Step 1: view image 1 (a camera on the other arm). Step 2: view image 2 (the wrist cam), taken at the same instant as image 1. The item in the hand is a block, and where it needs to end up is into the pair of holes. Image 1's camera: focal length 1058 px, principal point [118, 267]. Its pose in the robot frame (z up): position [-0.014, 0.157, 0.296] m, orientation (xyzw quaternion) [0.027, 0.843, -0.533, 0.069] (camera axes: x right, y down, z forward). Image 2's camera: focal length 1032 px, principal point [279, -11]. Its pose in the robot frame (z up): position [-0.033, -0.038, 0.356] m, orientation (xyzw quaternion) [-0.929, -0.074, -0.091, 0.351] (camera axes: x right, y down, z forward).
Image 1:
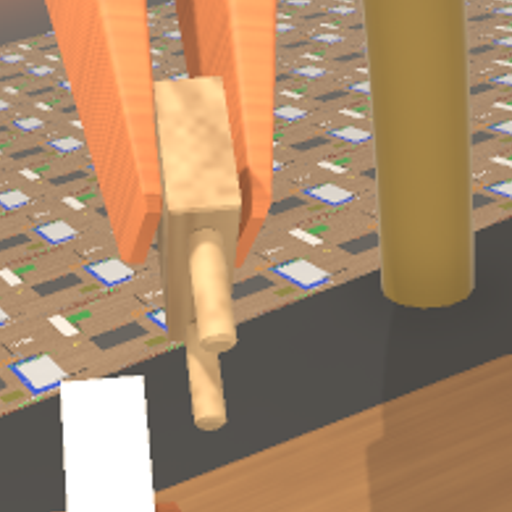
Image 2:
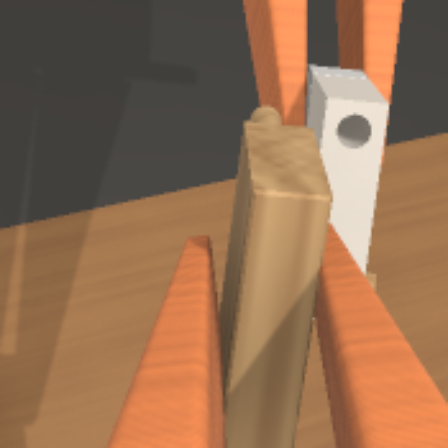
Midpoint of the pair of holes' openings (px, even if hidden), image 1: [108, 419]
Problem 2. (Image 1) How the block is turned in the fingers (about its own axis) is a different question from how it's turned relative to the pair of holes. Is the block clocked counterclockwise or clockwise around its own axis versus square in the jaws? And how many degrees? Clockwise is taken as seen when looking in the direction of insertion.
12.5° clockwise
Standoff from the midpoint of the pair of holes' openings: 2.3 mm
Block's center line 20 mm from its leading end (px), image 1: [197, 255]
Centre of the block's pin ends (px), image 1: [214, 389]
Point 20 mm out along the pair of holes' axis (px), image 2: [366, 263]
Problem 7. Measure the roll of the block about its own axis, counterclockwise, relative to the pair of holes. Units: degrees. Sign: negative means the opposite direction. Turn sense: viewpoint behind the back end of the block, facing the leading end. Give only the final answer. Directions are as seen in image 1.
0.2
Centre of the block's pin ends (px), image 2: [254, 198]
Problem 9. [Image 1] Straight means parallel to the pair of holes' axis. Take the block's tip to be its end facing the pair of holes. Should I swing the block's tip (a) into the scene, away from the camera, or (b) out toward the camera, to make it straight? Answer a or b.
a
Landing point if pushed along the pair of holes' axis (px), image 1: [216, 406]
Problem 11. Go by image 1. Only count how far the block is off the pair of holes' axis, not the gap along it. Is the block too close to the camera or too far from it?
Too close
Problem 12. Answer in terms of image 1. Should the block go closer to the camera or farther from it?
Farther
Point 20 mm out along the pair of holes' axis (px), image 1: [97, 276]
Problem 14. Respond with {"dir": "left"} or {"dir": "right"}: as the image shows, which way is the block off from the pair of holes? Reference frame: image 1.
{"dir": "right"}
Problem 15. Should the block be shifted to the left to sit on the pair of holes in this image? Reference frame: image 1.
Yes
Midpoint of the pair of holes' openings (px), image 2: [343, 211]
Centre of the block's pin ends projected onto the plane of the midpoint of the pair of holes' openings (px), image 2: [253, 193]
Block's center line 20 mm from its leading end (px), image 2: [262, 267]
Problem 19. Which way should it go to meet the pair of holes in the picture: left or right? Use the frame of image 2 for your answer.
Right
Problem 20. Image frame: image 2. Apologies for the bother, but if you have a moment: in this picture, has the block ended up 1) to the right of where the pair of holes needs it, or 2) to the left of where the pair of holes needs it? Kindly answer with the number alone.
2
